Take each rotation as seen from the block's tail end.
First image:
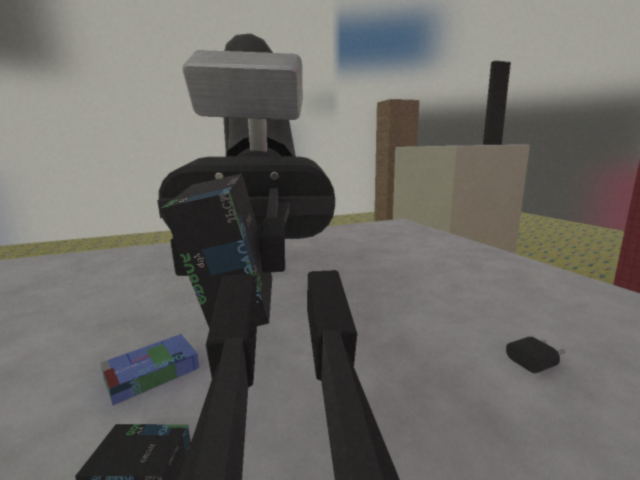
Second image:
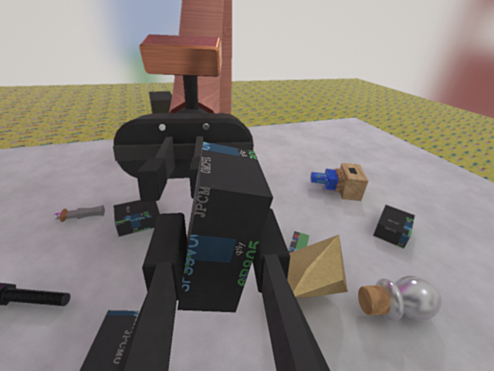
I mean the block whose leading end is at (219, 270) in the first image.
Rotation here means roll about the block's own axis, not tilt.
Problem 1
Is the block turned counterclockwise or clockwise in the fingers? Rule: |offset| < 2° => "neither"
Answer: Clockwise

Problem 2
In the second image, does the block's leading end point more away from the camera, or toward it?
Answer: Away
